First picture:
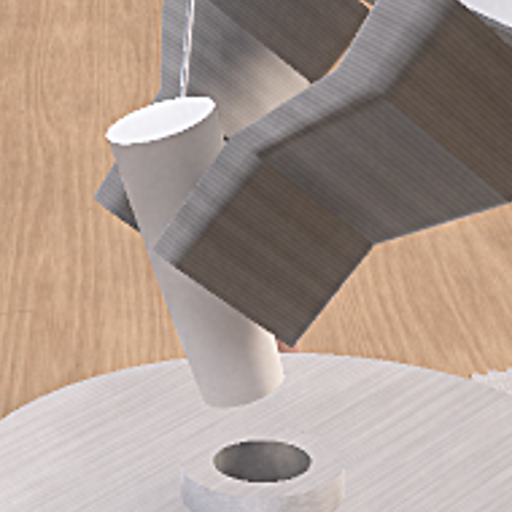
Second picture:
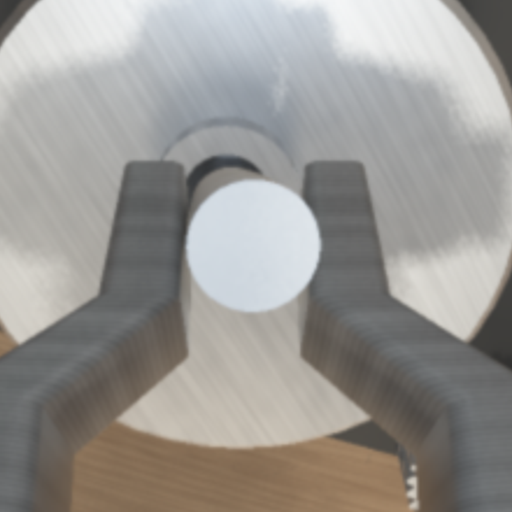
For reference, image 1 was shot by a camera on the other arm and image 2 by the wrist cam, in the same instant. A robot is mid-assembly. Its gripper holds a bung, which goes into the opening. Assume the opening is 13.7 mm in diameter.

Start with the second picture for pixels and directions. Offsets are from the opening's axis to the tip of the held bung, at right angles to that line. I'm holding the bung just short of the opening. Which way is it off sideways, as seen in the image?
Right.
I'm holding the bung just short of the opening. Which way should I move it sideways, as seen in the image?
Left.
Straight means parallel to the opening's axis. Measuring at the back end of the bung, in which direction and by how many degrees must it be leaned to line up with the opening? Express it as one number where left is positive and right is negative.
+4°
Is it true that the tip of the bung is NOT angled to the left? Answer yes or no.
no
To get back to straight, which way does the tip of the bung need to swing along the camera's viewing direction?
Toward the camera
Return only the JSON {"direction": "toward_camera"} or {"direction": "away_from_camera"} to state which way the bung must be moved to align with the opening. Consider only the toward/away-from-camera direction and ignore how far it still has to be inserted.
{"direction": "away_from_camera"}
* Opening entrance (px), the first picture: [262, 461]
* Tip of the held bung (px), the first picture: [243, 386]
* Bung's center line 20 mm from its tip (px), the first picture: [201, 251]
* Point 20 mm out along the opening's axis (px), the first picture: [263, 325]
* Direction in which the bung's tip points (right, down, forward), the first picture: [0.26, 0.79, 0.55]
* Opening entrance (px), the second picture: [226, 195]
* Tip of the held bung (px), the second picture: [231, 207]
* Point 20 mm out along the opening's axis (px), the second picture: [223, 247]
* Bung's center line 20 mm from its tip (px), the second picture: [241, 224]
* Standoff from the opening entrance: 11 mm
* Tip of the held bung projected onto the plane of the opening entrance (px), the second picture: [232, 180]
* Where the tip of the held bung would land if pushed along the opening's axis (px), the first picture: [242, 461]
